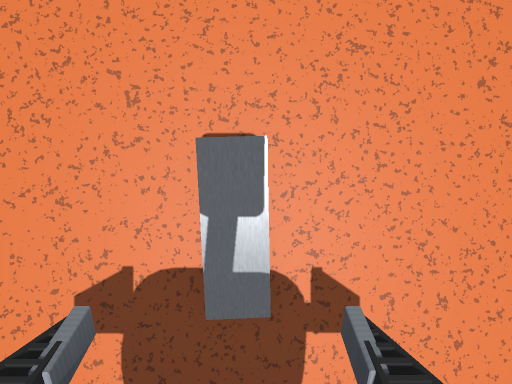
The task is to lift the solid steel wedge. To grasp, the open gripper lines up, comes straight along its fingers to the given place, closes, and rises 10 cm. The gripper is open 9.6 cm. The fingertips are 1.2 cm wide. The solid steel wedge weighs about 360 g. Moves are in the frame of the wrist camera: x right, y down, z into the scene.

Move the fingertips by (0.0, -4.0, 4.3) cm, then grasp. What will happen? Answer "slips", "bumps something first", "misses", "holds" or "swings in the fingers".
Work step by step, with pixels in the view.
Open fingertips: (135, 210) and (321, 212)
Their height above the table: 1.5 cm
Way in: clear.
The fingers overlap it by 0.3 cm from their tips.
Width at the pads: 3.4 cm
Once gripped, the pads press on it head-on.
Weight: about 360 g
Center of mass: (234, 208)
The pads can hold that.
Answer: holds
